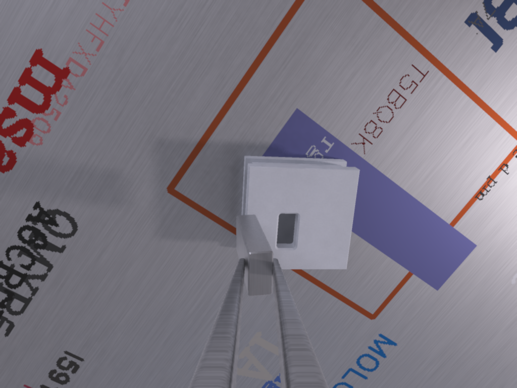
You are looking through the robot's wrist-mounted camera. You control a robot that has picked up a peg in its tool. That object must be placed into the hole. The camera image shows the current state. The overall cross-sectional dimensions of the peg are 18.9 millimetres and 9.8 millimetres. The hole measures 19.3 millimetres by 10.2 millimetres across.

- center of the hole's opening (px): [287, 231]
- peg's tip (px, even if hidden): [246, 232]
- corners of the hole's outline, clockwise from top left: [279, 214], [298, 214], [295, 248], [276, 248]
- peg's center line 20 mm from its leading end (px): [252, 249]
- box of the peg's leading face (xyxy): [237, 215, 255, 250]
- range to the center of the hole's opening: 20.8 cm
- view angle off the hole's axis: 25°
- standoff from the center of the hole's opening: 10 mm
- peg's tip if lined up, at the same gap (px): [291, 239]
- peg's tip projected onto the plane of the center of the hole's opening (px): [244, 225]
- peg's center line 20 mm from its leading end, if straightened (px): [250, 250]
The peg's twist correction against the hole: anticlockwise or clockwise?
The twist correction is clockwise.
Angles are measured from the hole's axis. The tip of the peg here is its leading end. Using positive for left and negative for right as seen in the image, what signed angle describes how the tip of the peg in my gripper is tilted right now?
2°
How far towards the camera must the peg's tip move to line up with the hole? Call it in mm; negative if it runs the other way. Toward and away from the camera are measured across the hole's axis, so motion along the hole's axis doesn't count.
-12
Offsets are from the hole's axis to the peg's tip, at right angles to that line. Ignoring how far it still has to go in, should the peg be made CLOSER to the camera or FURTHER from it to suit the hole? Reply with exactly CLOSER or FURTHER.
FURTHER
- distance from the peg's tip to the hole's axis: 23 mm
